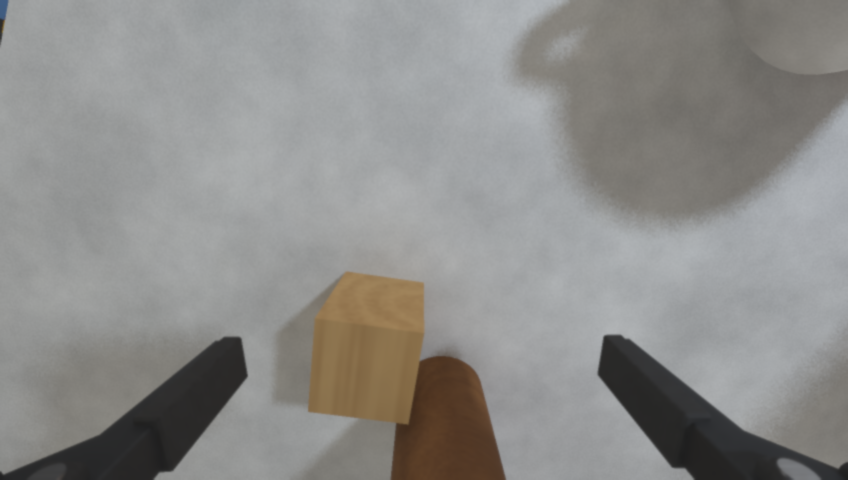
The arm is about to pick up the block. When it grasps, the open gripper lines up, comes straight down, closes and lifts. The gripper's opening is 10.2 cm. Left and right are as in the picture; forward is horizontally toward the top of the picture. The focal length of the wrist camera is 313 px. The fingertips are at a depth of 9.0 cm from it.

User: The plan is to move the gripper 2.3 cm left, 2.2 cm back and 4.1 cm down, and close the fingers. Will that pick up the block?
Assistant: Yes.
